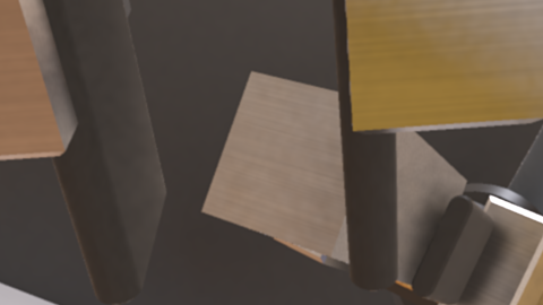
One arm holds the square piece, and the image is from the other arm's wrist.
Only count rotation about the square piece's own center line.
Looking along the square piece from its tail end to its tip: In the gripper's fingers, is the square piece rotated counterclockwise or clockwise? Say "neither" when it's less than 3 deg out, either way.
Clockwise
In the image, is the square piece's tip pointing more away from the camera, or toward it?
Toward
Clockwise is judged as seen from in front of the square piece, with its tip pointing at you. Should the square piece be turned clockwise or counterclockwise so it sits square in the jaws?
Clockwise
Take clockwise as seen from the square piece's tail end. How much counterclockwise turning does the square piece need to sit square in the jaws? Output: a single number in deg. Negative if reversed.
+7
